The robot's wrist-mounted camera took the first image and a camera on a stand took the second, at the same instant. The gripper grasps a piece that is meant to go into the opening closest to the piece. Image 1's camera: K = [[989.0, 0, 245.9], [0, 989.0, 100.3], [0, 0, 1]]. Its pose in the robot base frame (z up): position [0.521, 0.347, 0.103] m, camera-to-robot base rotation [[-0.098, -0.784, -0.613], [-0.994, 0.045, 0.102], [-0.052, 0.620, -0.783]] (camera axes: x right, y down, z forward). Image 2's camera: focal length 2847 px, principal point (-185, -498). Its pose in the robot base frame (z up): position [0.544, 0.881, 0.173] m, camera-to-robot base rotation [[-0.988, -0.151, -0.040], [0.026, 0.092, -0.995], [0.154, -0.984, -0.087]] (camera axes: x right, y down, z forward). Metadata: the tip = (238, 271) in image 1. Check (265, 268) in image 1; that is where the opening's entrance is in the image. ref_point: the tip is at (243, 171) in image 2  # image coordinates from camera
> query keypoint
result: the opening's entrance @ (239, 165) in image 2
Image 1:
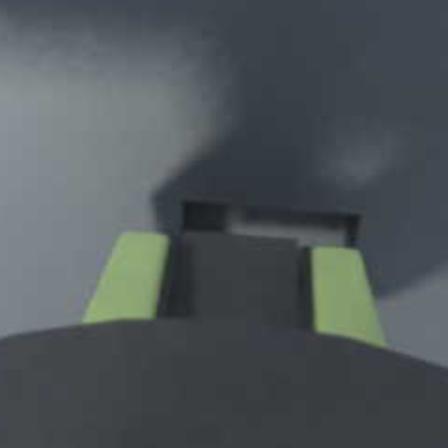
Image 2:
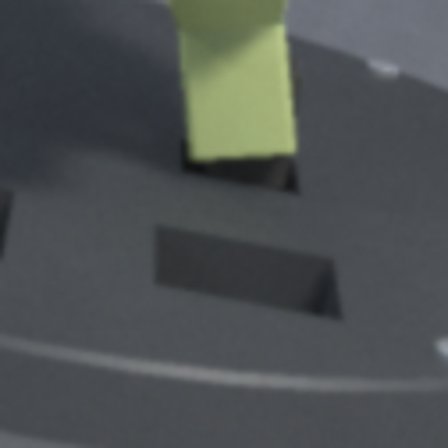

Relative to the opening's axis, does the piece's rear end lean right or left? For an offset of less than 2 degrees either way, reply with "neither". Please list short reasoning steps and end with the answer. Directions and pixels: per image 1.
Tip at (238, 271)
10 mm back along its center line: (233, 331)
If it were straight, that would be at (233, 332)
The difference has a component of 0.3 px right
At about 8.08 px/mm, that's 0.3 / 8.08 = 0.0 mm
Its rear end leans asin(0.0 / 10) = 0° that way
=> neither
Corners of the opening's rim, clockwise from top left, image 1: (182, 200), (361, 214), (340, 328), (180, 316)
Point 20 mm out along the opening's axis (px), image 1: (259, 398)
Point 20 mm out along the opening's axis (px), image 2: (256, 63)
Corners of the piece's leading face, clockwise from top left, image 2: (207, 153), (278, 167), (281, 188), (207, 175)
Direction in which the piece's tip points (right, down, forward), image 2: [-0.15, 0.99, 0.08]
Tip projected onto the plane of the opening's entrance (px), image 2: (243, 172)
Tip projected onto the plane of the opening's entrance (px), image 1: (238, 269)
